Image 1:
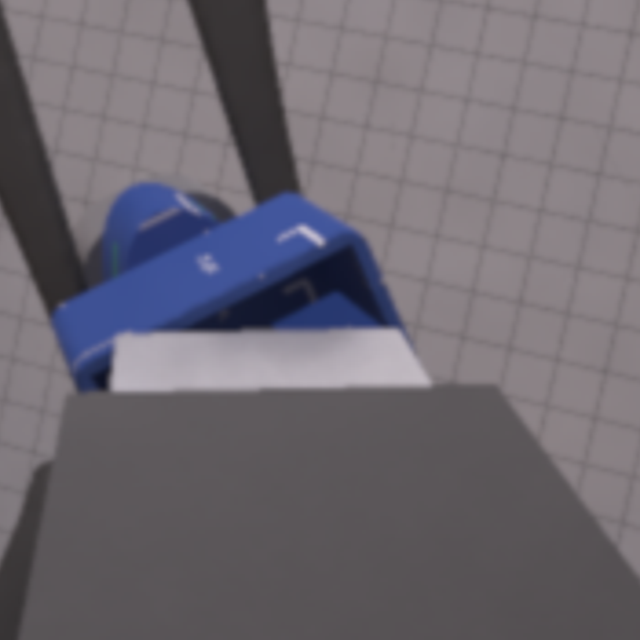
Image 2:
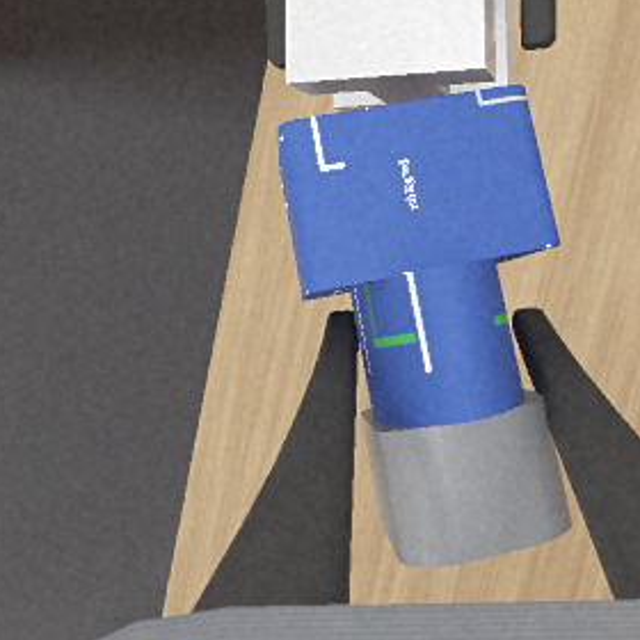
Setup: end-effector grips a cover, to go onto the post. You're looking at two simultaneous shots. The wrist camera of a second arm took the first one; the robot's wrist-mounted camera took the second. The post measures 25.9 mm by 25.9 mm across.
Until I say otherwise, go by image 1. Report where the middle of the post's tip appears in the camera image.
[258, 464]
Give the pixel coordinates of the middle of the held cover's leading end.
[279, 432]
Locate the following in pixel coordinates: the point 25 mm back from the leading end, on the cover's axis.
[220, 357]
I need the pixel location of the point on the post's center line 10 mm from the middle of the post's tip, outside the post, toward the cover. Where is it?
[251, 426]
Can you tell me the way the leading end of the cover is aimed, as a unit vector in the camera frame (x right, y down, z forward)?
[0.21, 0.18, -0.96]
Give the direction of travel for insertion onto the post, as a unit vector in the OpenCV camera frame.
[0.02, 0.20, -0.98]
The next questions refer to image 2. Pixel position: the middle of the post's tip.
[409, 95]
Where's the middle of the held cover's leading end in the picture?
[390, 129]
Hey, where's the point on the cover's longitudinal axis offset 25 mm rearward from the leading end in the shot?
[426, 311]
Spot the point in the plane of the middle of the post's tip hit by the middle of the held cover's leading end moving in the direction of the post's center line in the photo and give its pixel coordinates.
[389, 94]
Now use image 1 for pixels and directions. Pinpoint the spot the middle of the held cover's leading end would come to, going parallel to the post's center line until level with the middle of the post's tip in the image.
[284, 451]
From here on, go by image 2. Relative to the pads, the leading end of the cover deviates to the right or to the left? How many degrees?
10° left
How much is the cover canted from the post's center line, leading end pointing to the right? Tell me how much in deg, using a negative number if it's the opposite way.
-10
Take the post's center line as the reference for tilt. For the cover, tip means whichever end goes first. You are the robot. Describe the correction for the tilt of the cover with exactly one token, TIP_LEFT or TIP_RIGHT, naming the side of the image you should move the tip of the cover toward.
TIP_RIGHT
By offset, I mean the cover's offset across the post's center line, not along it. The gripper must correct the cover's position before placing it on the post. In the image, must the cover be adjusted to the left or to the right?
To the right
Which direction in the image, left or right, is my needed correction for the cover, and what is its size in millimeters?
Right, 3 mm
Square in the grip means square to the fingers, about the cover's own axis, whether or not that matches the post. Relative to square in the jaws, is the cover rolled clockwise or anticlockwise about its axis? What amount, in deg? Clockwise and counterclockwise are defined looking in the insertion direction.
6° clockwise
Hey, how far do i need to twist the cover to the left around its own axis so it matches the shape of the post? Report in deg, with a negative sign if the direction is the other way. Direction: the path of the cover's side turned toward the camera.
24
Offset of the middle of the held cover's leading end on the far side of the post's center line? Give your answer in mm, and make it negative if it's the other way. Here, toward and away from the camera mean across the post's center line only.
-1
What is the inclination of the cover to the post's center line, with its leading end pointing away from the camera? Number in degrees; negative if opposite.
2
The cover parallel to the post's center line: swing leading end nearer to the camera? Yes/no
yes
